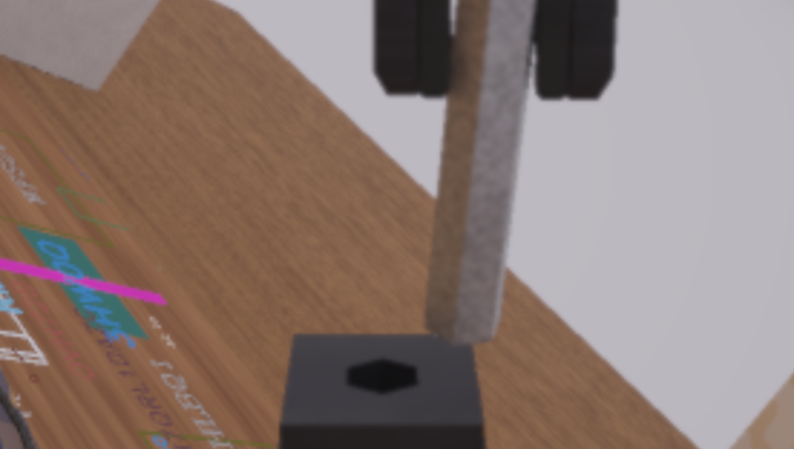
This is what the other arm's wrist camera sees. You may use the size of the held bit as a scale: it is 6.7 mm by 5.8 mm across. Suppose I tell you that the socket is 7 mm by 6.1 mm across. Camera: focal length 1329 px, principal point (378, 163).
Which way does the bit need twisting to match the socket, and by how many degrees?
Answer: Counterclockwise, 15°
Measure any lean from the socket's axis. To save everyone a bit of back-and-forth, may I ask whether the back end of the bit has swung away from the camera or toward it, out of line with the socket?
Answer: Toward
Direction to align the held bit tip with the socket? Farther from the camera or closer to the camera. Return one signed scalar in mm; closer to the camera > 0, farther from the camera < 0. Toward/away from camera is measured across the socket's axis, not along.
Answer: -1
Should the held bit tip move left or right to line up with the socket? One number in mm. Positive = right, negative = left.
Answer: -7
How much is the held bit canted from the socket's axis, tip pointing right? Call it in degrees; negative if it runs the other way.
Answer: -4
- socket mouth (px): (382, 376)
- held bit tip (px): (461, 327)
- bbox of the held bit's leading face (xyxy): [429, 311, 492, 345]
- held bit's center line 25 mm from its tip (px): (492, 48)
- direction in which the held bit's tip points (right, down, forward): [-0.07, 0.90, 0.42]
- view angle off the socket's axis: 64°
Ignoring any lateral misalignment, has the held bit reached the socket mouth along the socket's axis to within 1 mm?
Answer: no
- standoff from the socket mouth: 5 mm
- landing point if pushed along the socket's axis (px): (460, 384)
